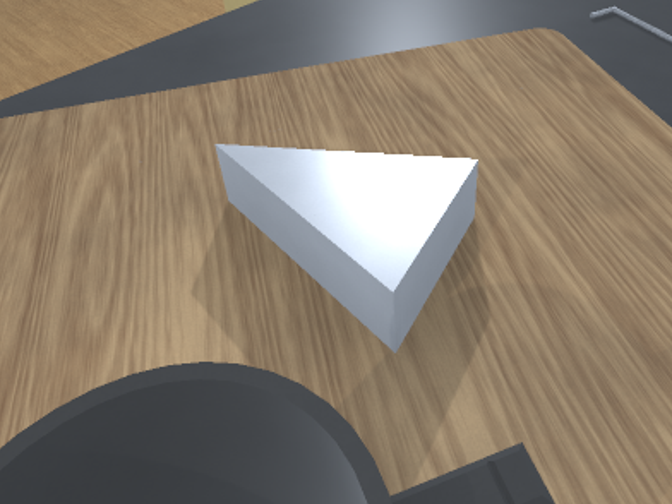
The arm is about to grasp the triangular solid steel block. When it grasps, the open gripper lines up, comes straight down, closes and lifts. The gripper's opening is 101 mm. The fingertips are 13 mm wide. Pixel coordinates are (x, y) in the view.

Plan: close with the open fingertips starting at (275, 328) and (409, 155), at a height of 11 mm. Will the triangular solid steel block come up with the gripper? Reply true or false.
true
